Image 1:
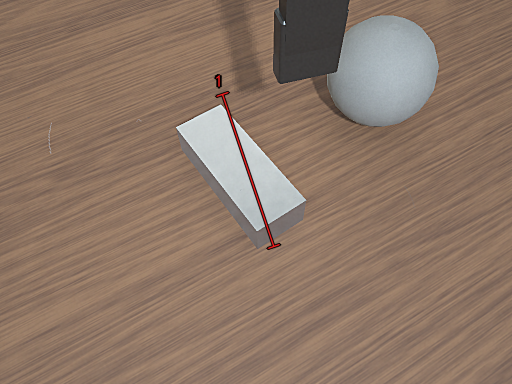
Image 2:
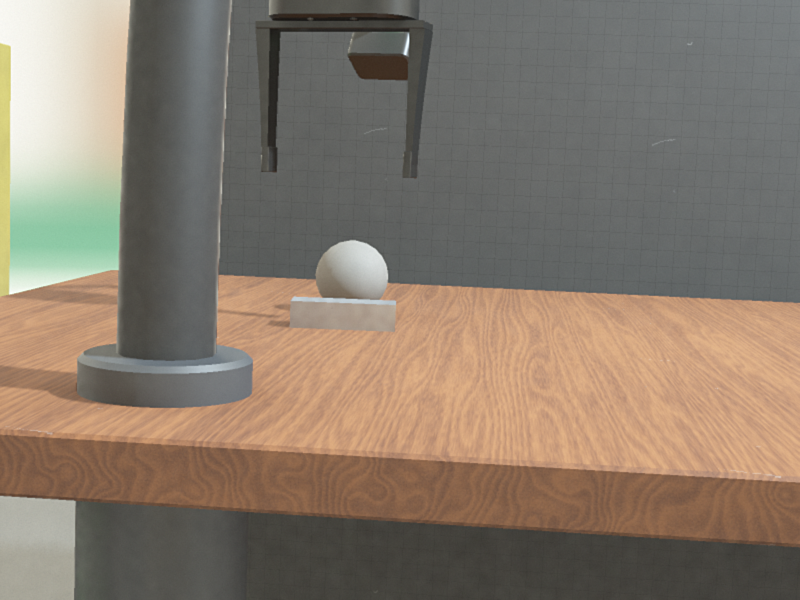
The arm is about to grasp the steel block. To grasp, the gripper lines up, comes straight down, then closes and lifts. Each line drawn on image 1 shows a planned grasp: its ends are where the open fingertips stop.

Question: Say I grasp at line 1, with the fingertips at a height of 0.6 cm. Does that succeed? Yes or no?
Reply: Yes
